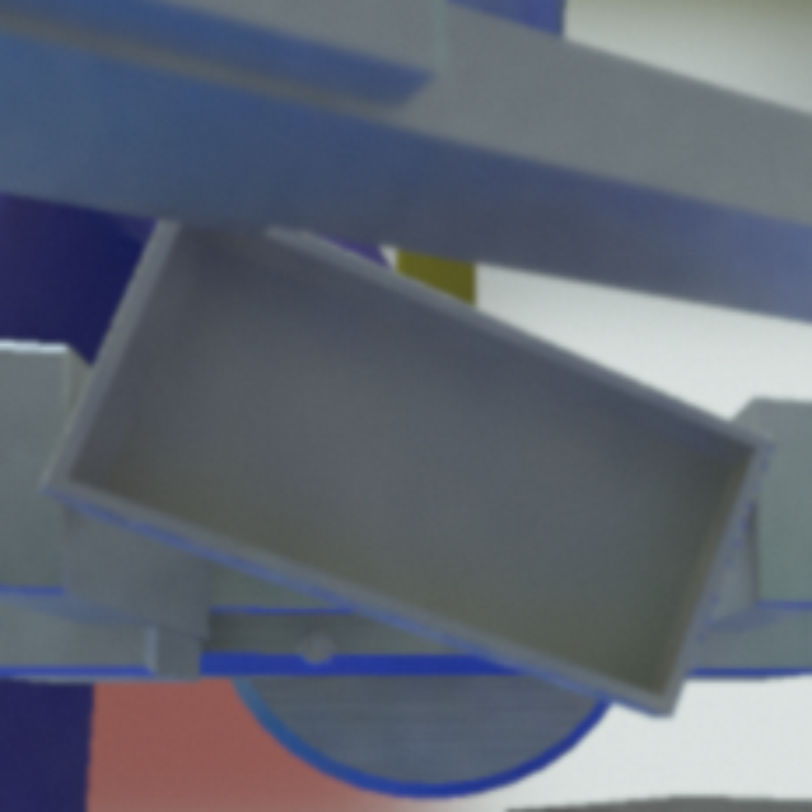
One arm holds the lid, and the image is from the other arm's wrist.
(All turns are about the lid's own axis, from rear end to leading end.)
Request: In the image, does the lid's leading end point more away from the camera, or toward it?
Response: Toward

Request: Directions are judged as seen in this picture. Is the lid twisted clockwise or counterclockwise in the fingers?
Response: Clockwise

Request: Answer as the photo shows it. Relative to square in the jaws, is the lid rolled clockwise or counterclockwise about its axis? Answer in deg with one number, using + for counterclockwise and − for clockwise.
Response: -21

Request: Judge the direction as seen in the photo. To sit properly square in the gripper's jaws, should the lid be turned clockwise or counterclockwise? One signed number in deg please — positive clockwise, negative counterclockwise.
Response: -21

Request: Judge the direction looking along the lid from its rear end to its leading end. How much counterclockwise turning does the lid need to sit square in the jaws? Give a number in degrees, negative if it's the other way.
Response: -21
